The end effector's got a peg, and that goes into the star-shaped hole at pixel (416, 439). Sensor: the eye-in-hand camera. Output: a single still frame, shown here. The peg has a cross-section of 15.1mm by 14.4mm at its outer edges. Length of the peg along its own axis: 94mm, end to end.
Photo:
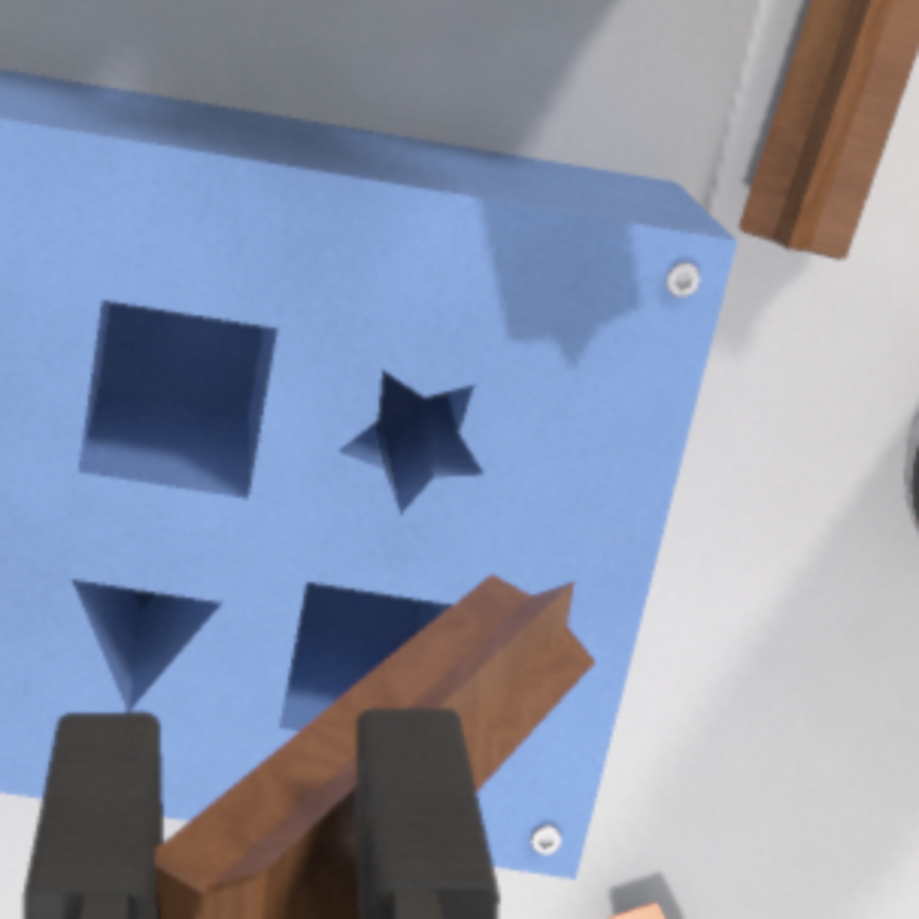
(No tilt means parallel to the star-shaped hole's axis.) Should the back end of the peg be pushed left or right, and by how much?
Right, 19°

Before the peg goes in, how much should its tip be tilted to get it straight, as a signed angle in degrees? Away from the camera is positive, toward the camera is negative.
-11°

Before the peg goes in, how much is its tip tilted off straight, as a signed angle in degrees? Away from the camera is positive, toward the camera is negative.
+11°

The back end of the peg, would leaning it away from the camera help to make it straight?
Yes

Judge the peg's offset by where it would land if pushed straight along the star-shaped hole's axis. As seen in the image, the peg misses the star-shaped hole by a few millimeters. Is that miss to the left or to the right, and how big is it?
To the right, 6.5 mm

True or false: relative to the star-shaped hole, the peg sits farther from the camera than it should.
True

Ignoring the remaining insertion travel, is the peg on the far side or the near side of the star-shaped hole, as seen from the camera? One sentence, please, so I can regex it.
It is on the far side.

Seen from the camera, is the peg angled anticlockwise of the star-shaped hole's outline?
Yes

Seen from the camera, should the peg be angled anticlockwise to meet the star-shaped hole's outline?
No

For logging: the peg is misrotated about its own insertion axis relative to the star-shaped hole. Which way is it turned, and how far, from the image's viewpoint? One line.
counterclockwise 10 degrees
